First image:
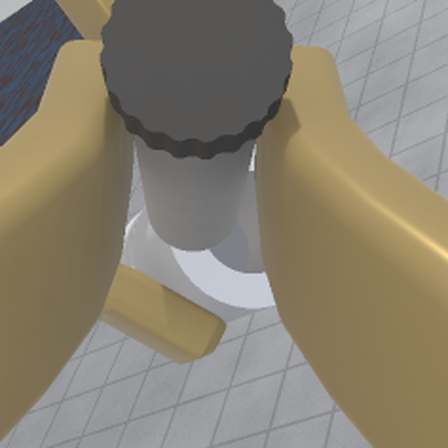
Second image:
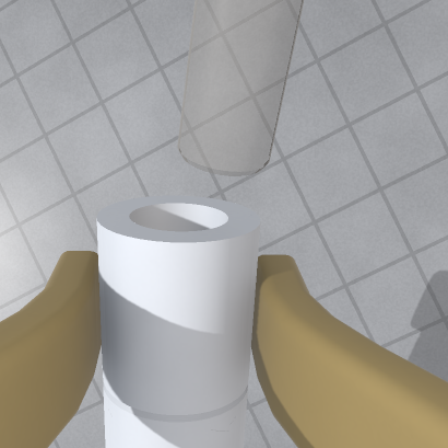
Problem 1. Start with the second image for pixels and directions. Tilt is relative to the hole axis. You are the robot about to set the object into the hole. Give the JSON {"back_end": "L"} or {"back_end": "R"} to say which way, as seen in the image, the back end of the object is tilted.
{"back_end": "R"}
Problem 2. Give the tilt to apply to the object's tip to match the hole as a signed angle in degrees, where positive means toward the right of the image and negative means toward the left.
+6.1°
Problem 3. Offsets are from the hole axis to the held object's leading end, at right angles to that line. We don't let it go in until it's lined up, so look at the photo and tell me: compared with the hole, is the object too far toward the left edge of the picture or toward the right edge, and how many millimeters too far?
Toward the right edge, 7 mm
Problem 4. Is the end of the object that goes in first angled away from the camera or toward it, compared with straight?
away
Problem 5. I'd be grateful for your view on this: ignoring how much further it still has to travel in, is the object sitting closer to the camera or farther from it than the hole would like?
closer
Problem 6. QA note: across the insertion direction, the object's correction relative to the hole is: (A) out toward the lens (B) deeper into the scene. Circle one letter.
B
